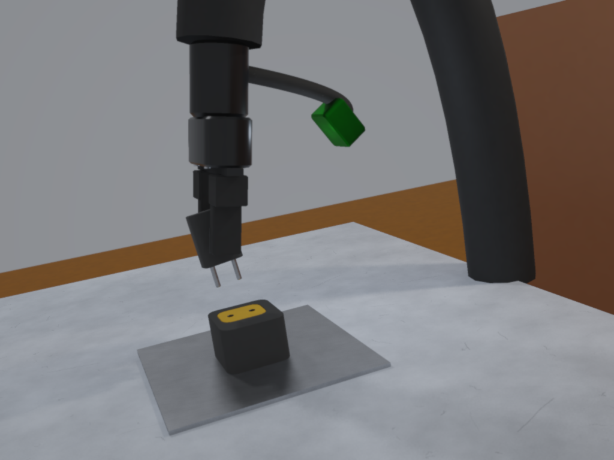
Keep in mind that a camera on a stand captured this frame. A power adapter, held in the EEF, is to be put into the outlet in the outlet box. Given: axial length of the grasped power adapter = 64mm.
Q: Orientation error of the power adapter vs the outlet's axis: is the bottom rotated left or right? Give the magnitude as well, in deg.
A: right, 8°

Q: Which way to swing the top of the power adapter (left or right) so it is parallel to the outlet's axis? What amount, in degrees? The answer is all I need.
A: right, 8°

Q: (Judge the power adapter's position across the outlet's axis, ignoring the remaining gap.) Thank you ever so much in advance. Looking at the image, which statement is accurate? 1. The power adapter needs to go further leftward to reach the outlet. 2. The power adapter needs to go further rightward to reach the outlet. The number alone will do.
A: 2

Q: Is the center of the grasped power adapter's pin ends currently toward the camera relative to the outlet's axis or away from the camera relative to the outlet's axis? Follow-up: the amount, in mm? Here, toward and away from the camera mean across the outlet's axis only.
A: Can't tell exactly from this view: somewhere between 2 mm toward and 10 mm away. A closer look or another angle would help.

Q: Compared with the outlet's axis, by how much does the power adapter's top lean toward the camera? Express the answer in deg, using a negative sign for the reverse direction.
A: -7

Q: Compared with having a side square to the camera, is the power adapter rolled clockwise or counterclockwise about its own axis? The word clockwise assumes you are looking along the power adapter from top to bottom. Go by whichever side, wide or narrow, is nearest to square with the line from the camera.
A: counterclockwise
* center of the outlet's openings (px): (241, 313)
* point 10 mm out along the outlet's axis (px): (239, 301)
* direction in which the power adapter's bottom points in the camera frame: [0.29, 0.95, 0.10]
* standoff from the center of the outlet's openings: 27 mm
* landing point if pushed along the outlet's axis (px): (234, 313)
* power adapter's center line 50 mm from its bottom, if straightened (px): (219, 225)
